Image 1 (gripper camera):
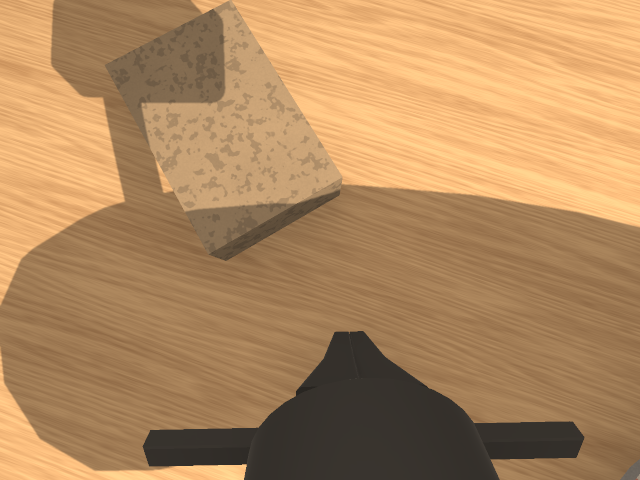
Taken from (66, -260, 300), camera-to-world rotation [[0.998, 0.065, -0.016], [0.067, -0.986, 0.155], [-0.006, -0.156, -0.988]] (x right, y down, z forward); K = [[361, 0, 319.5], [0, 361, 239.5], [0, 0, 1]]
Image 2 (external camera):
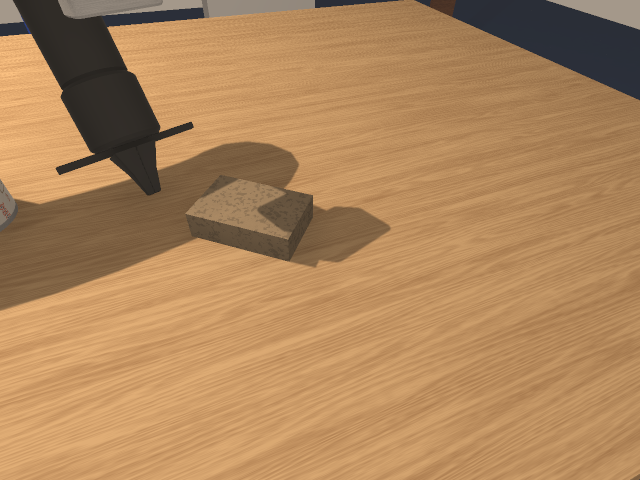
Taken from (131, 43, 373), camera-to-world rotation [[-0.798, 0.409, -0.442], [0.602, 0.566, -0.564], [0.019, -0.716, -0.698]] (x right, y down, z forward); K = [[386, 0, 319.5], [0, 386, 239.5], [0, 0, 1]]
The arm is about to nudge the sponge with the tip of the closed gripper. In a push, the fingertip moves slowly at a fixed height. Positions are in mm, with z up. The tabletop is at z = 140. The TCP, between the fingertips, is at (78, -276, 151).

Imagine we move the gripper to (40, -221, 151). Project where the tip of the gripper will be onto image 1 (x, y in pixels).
(267, 199)

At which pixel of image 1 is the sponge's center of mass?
(228, 133)

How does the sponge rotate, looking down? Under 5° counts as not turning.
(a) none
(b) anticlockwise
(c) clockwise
a
